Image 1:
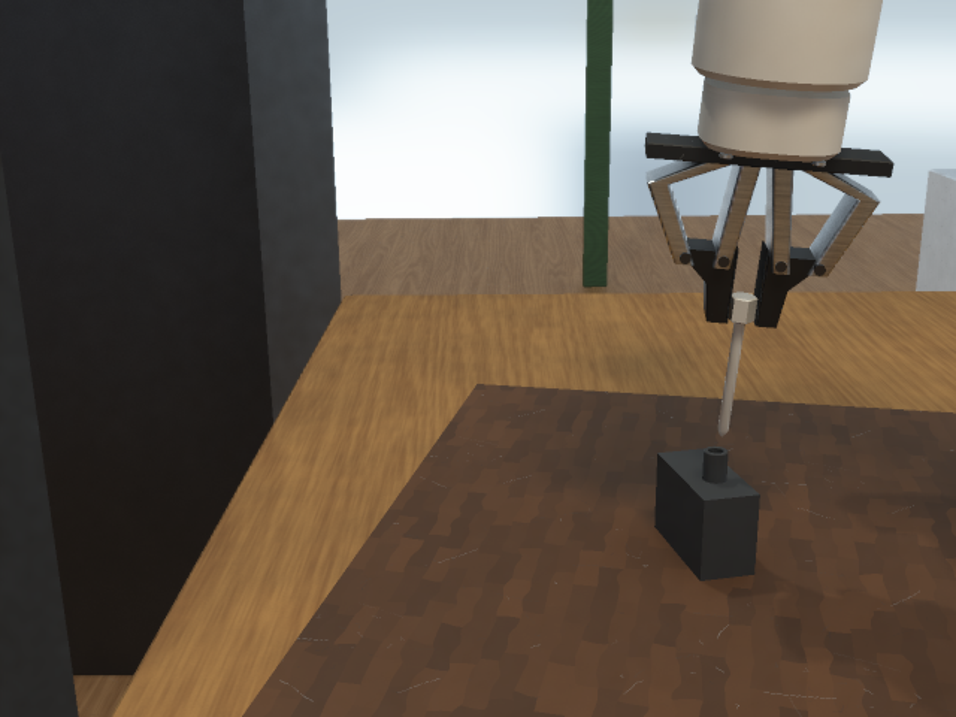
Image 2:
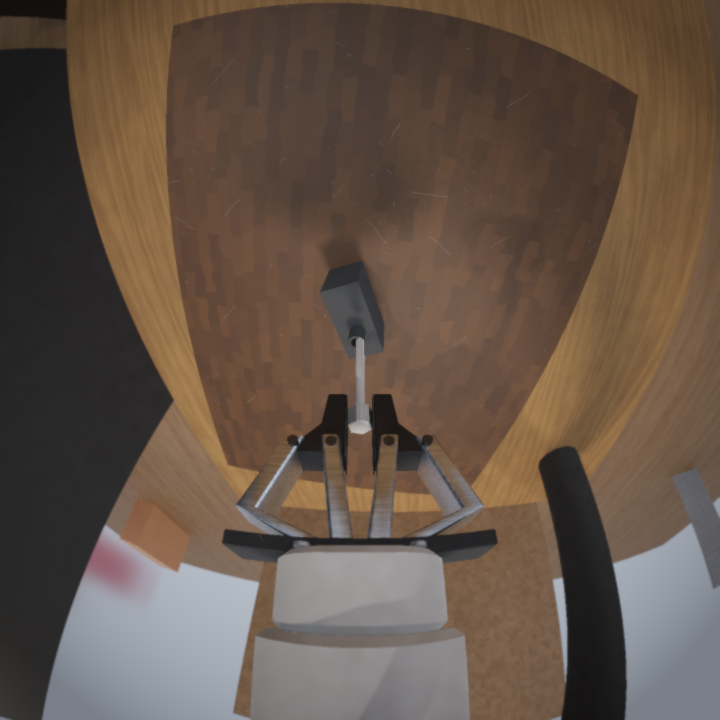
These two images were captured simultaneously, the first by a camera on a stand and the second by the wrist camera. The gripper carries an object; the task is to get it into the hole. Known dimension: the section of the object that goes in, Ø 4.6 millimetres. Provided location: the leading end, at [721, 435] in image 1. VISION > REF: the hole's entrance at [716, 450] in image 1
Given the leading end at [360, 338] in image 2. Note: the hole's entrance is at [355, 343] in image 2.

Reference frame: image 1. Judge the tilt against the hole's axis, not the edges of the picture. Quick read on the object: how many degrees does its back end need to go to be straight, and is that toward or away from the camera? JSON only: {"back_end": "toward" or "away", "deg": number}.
{"back_end": "away", "deg": 4}

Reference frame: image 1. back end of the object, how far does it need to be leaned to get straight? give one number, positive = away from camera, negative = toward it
+4°

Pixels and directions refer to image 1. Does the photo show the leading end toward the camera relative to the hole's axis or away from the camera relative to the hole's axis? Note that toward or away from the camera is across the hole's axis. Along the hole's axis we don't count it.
away

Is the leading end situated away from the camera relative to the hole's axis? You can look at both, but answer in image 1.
yes

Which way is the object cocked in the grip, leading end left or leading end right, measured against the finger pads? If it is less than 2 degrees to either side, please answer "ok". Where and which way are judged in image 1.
ok

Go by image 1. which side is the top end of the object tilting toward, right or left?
right

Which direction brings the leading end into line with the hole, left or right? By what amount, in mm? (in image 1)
left, 2.1 mm
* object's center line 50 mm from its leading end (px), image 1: [739, 327]
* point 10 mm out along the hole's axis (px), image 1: [717, 428]
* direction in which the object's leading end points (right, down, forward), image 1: [-0.06, 0.92, 0.38]
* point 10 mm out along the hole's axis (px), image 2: [354, 352]
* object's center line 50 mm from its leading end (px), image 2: [360, 404]
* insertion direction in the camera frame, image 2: [0.08, -0.61, 0.79]
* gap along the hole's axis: 4.1 mm
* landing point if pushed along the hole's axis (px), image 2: [360, 334]
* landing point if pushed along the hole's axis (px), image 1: [721, 444]

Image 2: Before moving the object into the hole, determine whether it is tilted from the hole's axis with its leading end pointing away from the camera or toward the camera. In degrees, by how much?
toward, 4 degrees
